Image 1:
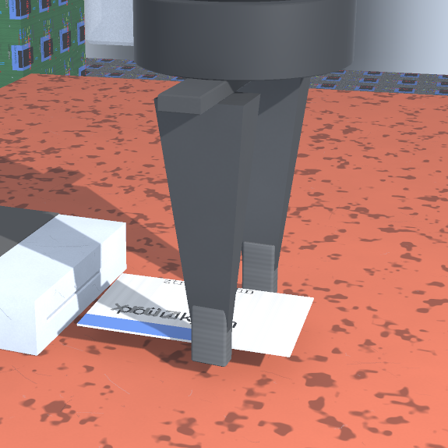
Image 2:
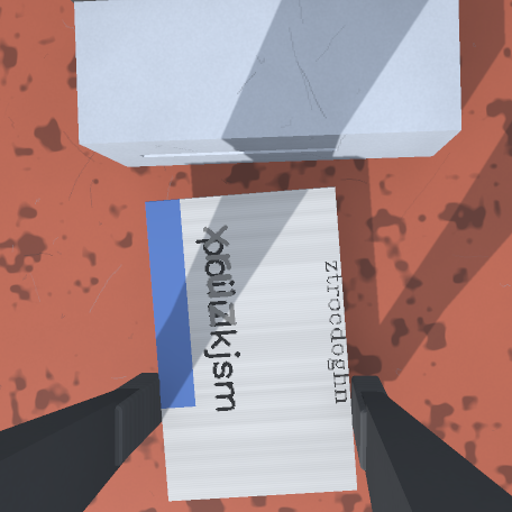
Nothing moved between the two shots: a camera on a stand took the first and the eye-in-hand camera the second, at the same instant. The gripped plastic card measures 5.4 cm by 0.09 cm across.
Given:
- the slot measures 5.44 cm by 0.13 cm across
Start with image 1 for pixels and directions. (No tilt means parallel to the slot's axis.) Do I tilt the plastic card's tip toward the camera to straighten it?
No.

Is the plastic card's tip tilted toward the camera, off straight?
Yes.
